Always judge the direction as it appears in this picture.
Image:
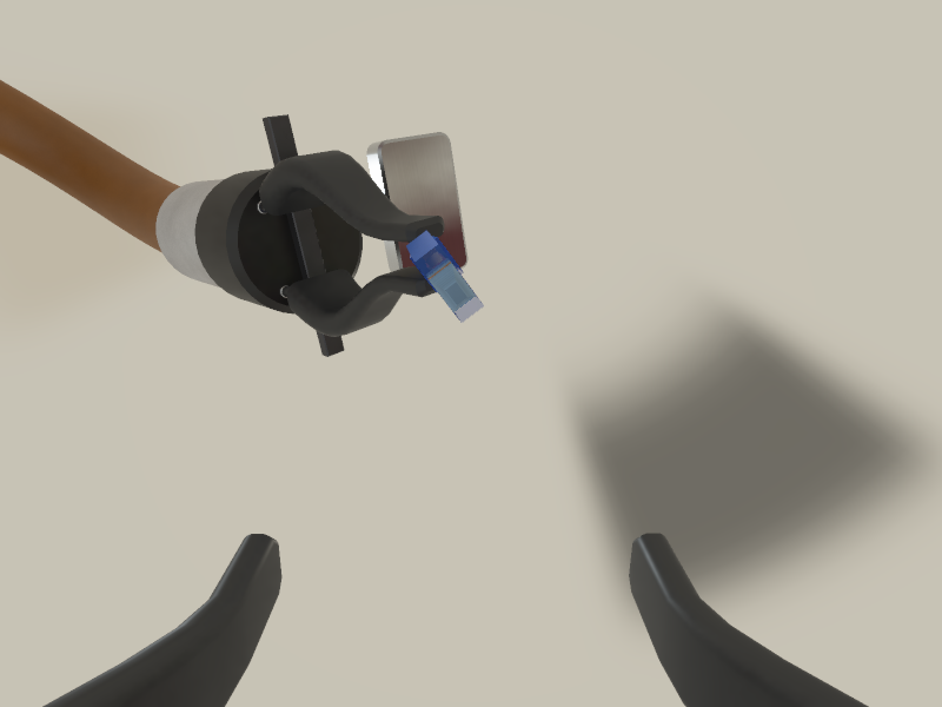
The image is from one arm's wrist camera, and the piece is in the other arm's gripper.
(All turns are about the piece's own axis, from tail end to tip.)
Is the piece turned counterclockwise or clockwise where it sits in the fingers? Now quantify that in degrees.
27.3° counterclockwise
